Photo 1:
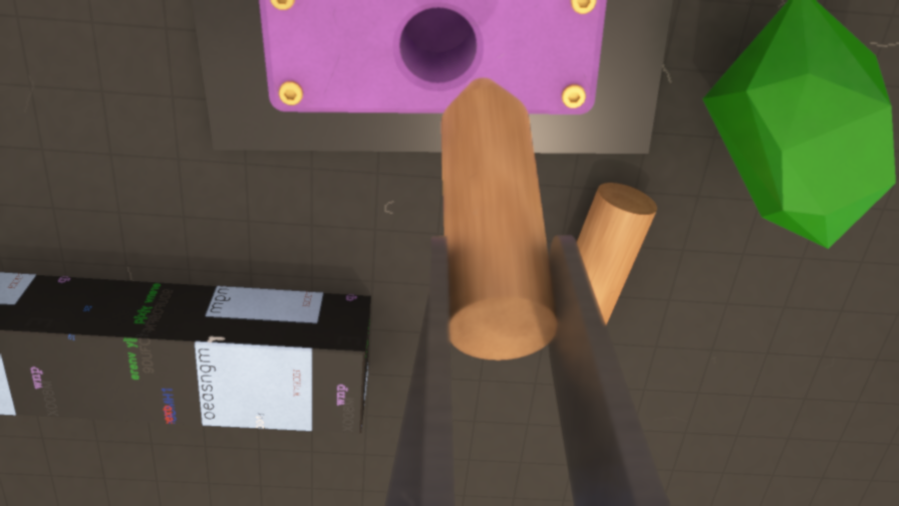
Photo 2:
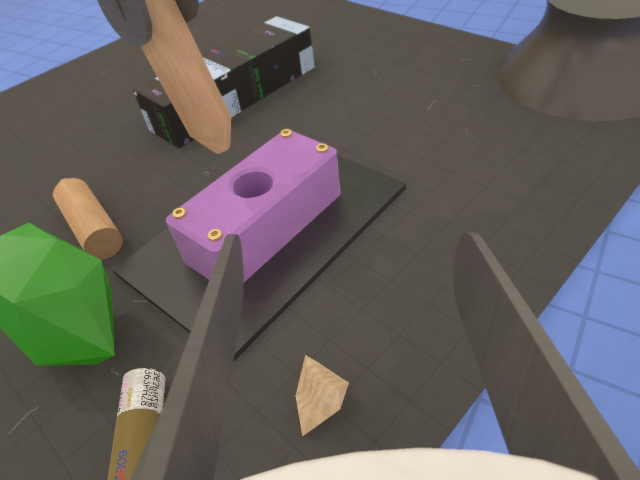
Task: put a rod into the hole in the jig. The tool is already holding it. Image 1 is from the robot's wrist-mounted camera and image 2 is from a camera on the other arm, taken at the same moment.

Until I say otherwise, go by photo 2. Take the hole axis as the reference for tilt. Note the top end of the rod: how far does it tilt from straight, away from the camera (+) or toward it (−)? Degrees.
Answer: 14°

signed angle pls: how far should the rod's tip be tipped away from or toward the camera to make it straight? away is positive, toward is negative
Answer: +14°

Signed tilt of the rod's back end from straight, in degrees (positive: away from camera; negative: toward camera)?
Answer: +14°

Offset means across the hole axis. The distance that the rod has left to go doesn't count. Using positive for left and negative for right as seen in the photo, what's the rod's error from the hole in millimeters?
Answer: +7.9 mm

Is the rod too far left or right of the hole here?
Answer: left

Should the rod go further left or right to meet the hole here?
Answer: right

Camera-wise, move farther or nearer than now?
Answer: Farther

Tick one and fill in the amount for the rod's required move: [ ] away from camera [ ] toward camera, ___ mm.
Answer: Away from camera, 4.0 mm

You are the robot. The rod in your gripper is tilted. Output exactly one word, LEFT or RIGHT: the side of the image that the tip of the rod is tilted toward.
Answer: RIGHT

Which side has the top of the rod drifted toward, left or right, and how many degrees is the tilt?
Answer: Left, 11°

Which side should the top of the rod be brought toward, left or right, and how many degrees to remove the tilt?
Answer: Right, 11°
